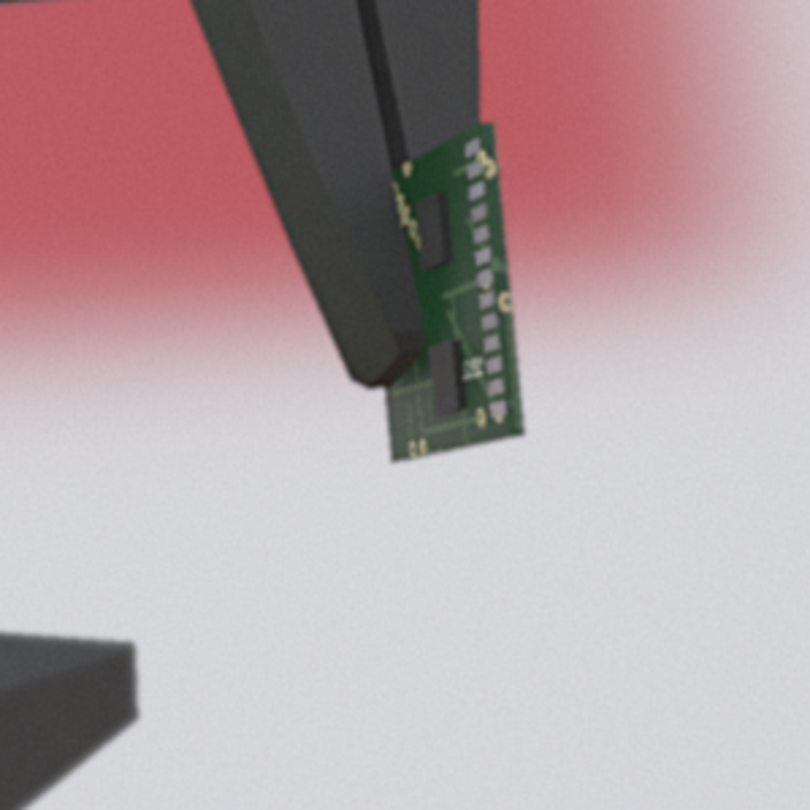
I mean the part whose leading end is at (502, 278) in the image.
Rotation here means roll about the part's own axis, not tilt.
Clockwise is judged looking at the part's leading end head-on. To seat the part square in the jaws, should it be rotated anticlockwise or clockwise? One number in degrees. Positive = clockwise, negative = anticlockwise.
0
